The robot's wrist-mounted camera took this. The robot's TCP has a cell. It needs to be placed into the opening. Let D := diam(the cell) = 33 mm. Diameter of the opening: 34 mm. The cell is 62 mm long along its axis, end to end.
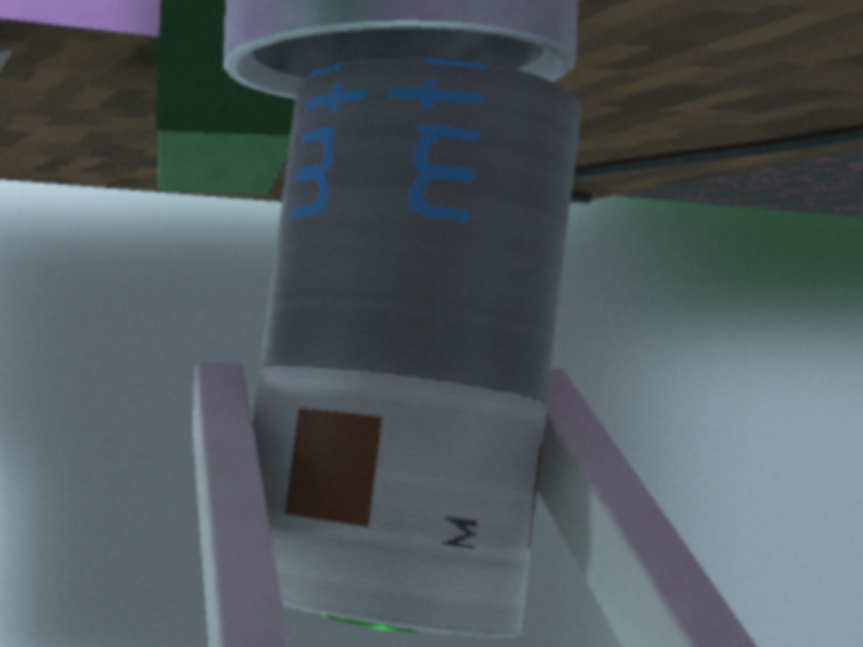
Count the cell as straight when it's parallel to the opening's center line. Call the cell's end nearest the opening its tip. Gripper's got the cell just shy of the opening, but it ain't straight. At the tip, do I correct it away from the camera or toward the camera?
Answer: Toward
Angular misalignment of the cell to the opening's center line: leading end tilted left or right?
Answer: Right
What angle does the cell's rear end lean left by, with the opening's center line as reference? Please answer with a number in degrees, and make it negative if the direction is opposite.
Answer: 5
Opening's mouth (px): [394, 70]
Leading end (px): [435, 99]
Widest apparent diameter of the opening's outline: 290 px
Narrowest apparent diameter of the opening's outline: 67 px
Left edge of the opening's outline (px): [252, 71]
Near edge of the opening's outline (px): [393, 33]
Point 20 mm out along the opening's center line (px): [388, 236]
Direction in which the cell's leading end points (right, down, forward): [0.14, -0.99, 0.09]
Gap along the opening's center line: 3.3 mm
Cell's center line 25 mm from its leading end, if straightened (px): [428, 308]
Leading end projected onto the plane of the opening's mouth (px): [436, 71]
